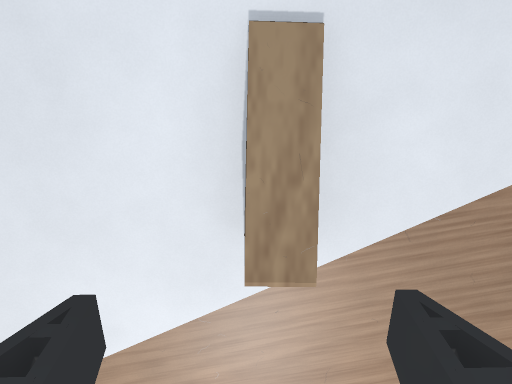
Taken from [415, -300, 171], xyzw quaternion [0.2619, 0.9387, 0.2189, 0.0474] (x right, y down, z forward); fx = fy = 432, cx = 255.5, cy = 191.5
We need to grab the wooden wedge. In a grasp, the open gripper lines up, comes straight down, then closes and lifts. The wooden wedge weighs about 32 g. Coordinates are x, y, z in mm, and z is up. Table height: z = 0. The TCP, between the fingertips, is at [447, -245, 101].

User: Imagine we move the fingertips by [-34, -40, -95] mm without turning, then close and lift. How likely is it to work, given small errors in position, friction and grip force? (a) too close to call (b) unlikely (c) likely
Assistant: a

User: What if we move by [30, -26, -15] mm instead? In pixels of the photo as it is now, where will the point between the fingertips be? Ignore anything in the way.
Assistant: [77, 254]

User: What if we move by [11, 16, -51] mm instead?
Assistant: [243, 258]

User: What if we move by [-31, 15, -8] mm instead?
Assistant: [397, 278]

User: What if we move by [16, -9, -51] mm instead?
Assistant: [187, 209]

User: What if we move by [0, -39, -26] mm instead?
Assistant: [157, 128]

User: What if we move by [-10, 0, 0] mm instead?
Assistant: [288, 299]

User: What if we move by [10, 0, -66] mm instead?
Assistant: [221, 200]

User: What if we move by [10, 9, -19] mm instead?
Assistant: [230, 305]
